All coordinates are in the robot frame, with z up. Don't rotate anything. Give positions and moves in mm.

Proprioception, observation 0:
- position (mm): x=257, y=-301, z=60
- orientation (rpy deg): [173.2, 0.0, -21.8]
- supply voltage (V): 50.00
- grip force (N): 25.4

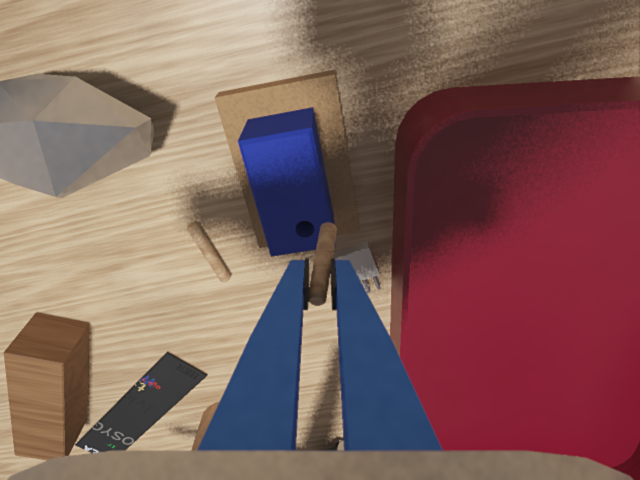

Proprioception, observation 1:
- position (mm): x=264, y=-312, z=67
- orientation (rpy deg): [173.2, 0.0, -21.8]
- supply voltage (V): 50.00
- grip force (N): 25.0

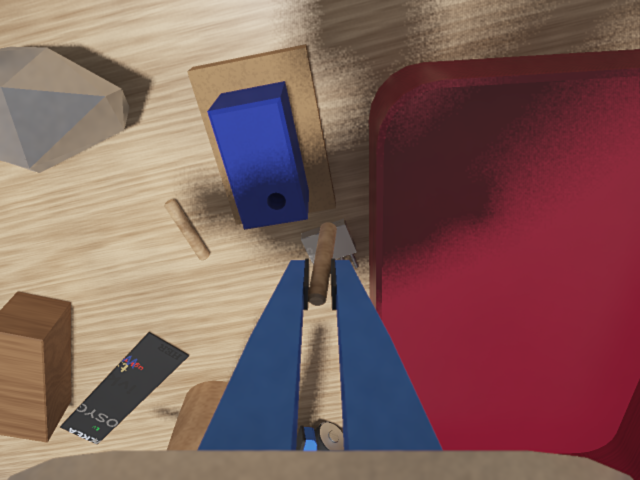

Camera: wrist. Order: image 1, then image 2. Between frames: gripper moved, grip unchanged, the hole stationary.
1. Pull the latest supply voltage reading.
50.00 V

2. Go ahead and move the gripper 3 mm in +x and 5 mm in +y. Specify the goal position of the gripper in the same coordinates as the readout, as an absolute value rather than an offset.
x=267, y=-307, z=67
